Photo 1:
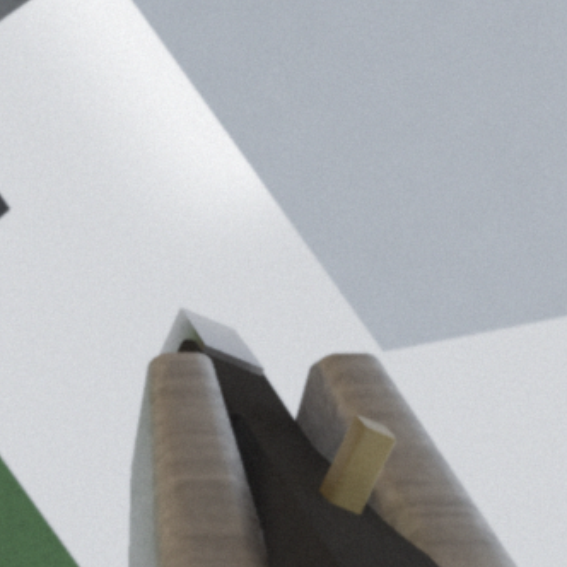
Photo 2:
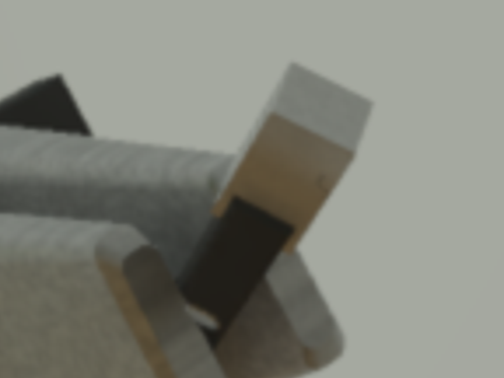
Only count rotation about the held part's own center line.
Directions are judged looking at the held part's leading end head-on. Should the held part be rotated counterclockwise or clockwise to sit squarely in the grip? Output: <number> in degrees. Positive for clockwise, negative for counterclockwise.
23
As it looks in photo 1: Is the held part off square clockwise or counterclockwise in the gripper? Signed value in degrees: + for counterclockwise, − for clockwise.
-23
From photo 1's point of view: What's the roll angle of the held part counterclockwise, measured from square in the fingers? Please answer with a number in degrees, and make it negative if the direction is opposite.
-23
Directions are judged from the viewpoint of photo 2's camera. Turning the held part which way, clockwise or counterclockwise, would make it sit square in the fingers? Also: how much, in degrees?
clockwise, 23°
